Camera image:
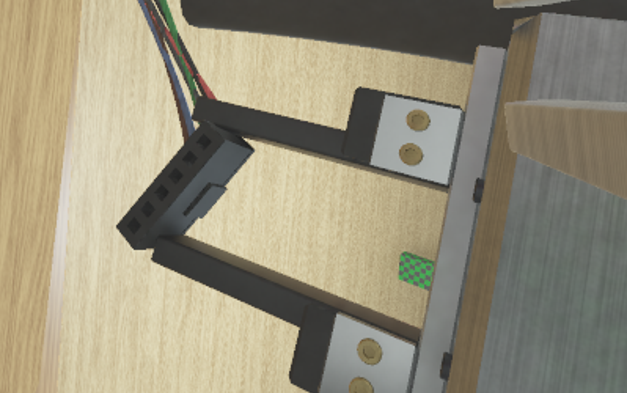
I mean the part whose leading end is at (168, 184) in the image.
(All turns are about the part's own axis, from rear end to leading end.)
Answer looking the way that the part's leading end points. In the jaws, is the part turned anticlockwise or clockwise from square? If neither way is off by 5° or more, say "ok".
anticlockwise

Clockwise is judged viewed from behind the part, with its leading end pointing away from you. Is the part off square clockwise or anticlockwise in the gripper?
anticlockwise

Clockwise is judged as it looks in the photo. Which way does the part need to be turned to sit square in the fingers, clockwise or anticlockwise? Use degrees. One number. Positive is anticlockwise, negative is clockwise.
+26

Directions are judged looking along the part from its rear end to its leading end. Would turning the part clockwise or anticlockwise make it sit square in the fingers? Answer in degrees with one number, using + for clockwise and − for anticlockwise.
+26

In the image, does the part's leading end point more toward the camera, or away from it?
toward
